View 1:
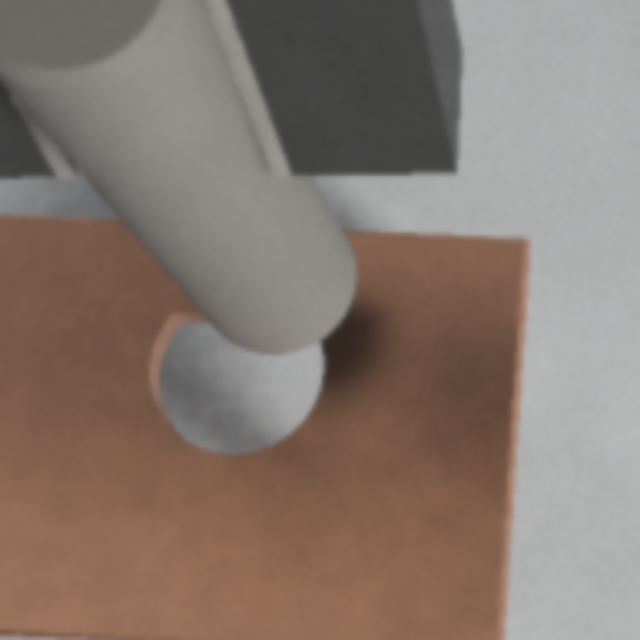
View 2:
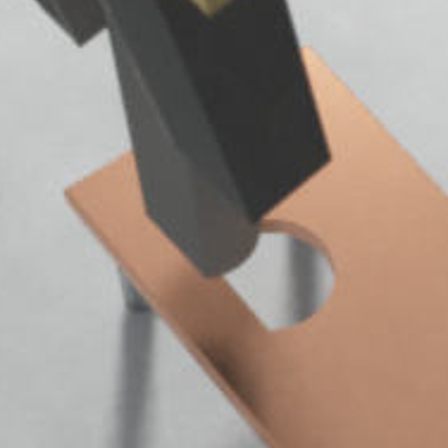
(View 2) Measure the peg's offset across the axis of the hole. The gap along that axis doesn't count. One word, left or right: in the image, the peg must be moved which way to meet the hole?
right
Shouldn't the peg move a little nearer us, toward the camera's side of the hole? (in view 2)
Yes
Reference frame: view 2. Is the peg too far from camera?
Yes
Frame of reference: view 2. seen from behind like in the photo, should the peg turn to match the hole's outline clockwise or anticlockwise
clockwise
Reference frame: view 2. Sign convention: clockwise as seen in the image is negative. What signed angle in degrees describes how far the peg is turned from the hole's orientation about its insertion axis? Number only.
3.1
